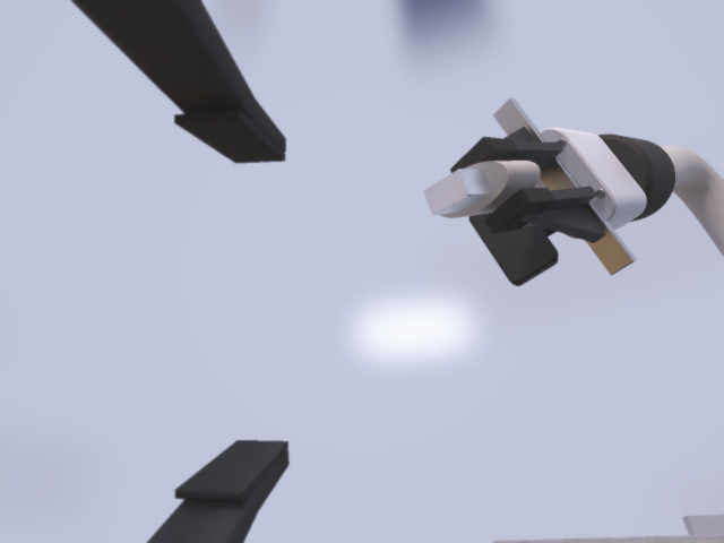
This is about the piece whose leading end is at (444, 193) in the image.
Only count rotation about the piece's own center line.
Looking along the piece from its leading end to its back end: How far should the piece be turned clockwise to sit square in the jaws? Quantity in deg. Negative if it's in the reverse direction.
-14
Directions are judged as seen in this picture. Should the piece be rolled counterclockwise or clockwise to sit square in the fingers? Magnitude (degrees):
Counterclockwise, 14 deg
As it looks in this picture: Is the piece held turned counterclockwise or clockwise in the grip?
Clockwise
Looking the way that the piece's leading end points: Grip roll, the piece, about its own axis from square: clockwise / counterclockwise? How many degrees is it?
Counterclockwise, 14 deg
